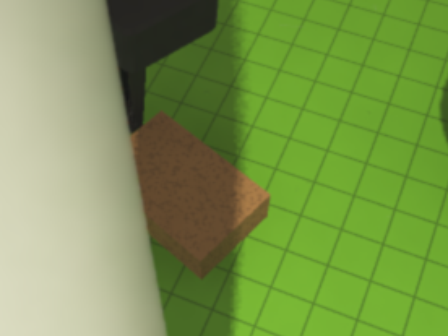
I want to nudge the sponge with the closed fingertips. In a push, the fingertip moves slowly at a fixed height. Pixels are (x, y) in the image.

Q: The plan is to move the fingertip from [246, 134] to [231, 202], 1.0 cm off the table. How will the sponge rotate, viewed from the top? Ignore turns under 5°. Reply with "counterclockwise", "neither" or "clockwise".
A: clockwise
